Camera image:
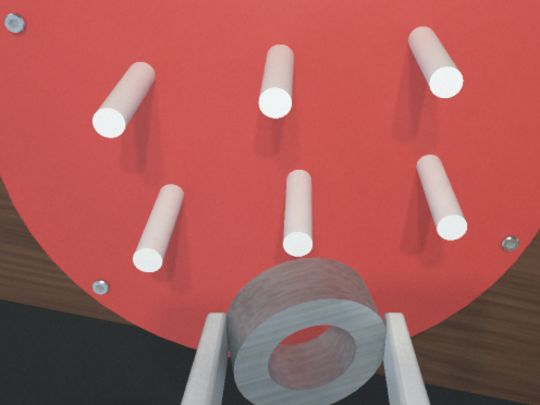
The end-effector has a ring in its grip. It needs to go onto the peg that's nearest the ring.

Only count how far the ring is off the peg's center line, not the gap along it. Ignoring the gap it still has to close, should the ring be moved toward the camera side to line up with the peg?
No
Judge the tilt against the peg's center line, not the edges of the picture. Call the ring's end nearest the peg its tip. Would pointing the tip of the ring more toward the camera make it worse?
Yes
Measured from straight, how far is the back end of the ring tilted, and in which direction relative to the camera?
5°, away from the camera
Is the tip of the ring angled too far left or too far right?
Too far left
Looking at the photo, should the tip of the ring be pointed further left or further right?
It should be pointed further right.
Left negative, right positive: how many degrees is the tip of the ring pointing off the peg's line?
-14°
